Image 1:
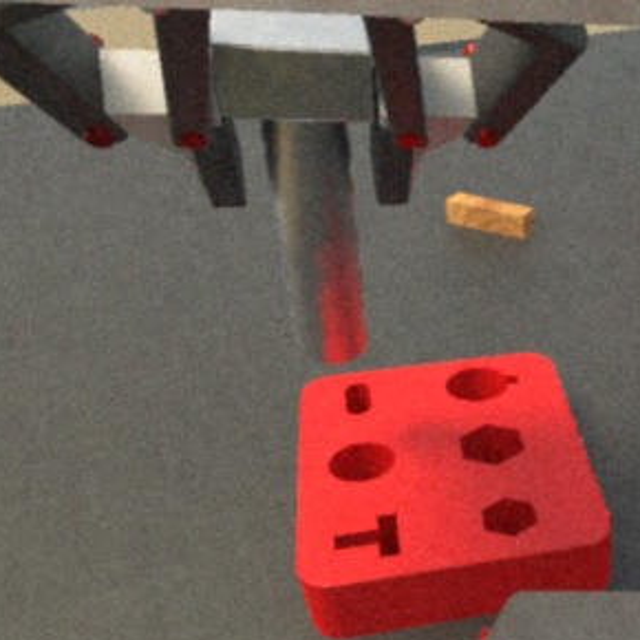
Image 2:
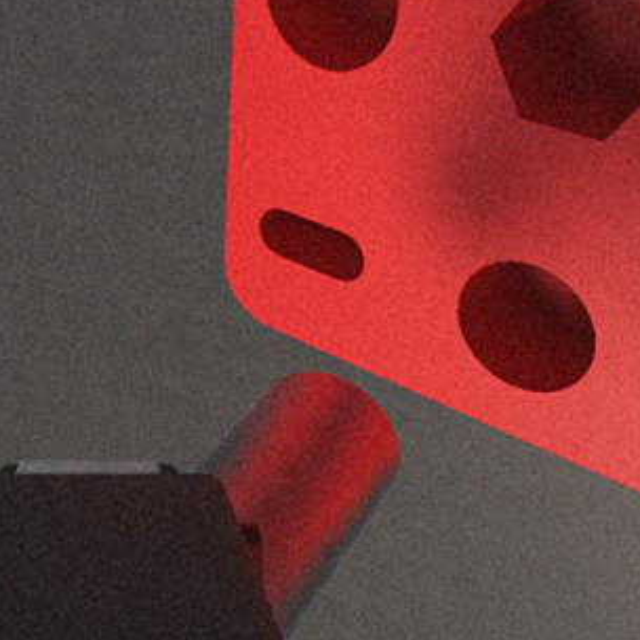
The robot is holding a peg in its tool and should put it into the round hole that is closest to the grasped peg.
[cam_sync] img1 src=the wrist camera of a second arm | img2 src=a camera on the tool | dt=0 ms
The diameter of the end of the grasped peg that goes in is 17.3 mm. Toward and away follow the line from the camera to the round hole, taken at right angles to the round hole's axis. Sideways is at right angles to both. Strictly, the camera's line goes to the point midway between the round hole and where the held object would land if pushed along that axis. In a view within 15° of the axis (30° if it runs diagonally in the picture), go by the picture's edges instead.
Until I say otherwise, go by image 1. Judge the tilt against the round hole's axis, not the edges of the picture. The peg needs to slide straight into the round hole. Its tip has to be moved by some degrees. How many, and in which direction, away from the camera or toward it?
12 degrees, toward the camera.
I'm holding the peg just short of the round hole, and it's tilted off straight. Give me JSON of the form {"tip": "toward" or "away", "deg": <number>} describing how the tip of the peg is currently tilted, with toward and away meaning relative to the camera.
{"tip": "away", "deg": 12}
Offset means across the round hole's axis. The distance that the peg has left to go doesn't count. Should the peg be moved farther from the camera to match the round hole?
No
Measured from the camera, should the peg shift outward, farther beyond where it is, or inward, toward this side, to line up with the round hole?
Inward
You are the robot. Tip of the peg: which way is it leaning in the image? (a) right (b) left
b
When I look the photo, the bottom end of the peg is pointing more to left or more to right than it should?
left
